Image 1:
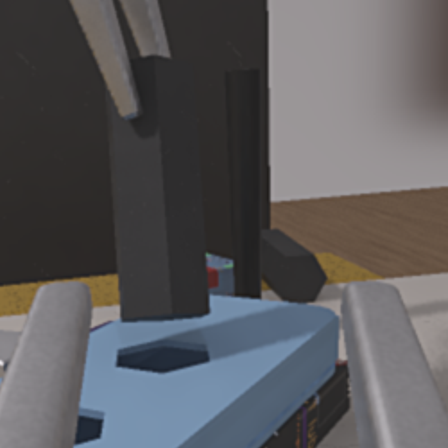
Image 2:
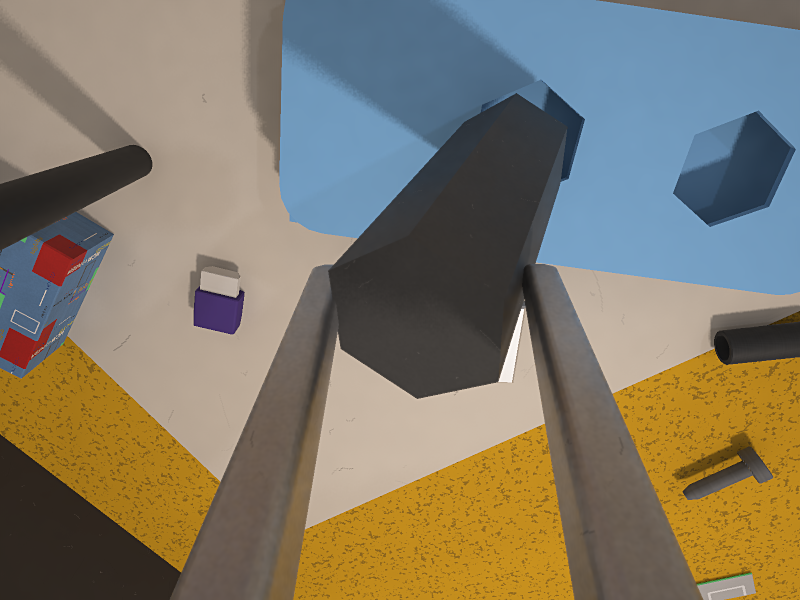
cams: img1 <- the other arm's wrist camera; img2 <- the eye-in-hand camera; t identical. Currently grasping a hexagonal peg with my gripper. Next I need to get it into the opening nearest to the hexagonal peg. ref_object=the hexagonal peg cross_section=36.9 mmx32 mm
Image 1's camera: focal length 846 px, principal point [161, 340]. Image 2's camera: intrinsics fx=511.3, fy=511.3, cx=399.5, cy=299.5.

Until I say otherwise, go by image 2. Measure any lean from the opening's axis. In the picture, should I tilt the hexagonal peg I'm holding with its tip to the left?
Yes
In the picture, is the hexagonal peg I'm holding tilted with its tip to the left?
No
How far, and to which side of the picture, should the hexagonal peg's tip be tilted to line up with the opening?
18° to the left
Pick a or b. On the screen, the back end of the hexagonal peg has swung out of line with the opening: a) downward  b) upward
a
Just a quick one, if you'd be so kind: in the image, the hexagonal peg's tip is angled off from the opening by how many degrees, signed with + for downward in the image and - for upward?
-9°
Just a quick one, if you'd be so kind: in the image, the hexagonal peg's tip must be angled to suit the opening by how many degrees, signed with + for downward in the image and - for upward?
+9°
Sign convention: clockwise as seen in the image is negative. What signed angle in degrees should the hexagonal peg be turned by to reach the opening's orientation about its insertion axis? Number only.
-9
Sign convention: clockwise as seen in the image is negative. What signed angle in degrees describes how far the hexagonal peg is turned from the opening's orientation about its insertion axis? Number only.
9
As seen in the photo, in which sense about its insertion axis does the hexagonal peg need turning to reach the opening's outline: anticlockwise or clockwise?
clockwise
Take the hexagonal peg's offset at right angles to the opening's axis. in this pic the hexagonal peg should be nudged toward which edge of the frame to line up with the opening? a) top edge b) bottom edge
a
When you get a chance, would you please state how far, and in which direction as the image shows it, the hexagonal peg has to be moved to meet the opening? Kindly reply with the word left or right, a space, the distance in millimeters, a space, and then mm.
right 6.7 mm
